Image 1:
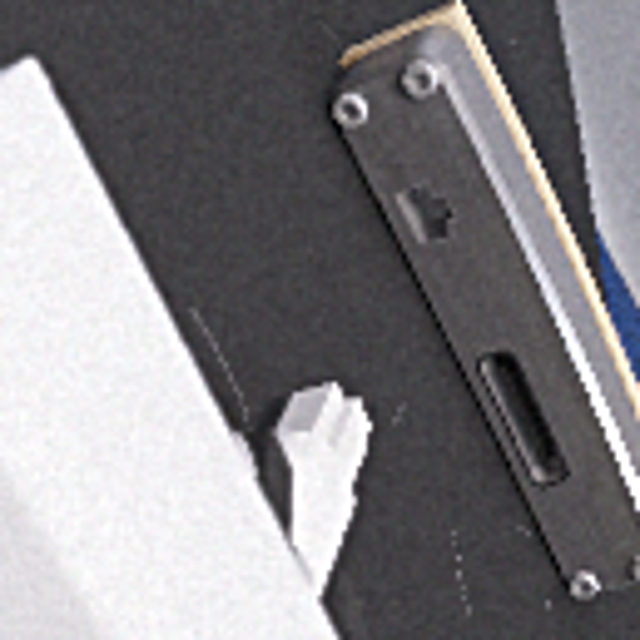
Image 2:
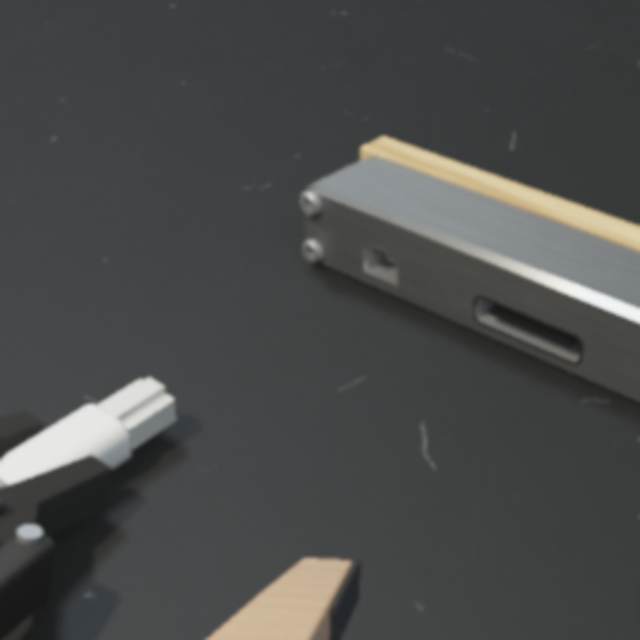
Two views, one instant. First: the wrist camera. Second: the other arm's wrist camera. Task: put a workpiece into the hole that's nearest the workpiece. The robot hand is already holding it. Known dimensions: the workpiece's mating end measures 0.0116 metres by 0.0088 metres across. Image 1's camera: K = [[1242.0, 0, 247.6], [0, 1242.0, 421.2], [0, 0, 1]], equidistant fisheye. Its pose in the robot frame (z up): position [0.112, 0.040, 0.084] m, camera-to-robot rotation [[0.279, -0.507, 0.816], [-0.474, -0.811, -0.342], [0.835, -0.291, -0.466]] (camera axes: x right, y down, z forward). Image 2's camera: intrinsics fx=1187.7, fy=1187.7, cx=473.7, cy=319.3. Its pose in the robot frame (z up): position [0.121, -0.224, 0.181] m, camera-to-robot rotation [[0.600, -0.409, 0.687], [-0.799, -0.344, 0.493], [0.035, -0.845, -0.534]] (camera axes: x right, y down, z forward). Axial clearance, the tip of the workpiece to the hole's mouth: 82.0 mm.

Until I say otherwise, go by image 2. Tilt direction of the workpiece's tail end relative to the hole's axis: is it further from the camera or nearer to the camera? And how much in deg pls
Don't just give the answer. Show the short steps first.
If it were straight, the workpiece would be seen about 61° from end-on
It's seen about 61° from end-on
Its tail end leans 61 - 61 = 0°
Answer: 0 deg
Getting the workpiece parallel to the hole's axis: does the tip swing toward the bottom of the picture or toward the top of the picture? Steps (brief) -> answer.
Tip at (158, 399)
30 mm back along its center line: (57, 464)
If it were straight, that would be at (54, 459)
The difference has a component of 5.3 px toward the bottom of the picture
At about 4.46 px/mm, that's 5.3 / 4.46 = 1.2 mm
Its tail end leans asin(1.2 / 30) = 2° that way, so its tip points toward the top of the picture
Answer: Down
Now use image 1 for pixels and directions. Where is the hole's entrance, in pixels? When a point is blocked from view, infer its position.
(424, 215)
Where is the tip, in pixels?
(331, 419)
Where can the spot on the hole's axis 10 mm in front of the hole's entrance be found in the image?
(416, 233)
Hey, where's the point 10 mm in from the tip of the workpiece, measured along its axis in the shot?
(314, 457)
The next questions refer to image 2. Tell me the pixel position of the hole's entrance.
(380, 267)
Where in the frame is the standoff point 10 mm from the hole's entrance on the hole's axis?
(357, 280)
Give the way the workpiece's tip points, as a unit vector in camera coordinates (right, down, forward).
[0.58, -0.44, 0.68]
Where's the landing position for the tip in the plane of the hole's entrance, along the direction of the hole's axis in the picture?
(380, 270)
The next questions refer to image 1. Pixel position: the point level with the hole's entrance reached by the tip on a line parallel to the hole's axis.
(419, 217)
